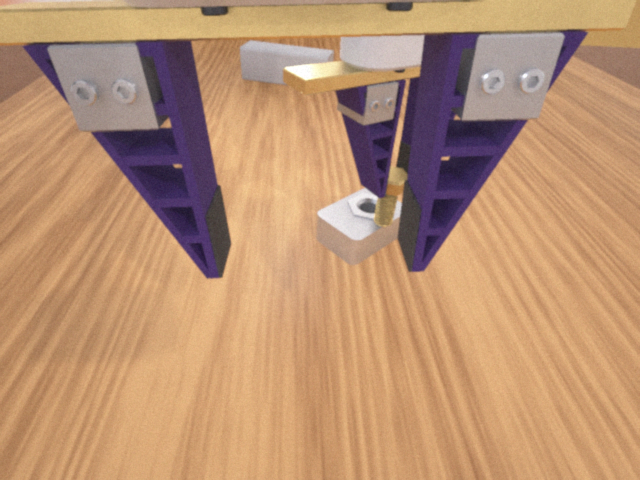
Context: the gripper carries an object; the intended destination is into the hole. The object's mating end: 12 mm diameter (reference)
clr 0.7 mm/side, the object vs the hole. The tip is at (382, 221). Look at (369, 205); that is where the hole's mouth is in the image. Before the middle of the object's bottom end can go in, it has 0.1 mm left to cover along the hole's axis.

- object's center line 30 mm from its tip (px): (391, 179)
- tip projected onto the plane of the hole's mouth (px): (382, 221)
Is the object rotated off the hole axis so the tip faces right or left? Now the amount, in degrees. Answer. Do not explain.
0 deg
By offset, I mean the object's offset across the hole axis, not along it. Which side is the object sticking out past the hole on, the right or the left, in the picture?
right
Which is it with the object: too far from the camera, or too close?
Too close to the camera, 14.9 mm.
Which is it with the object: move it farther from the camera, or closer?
Move it farther from the camera, 14.9 mm.
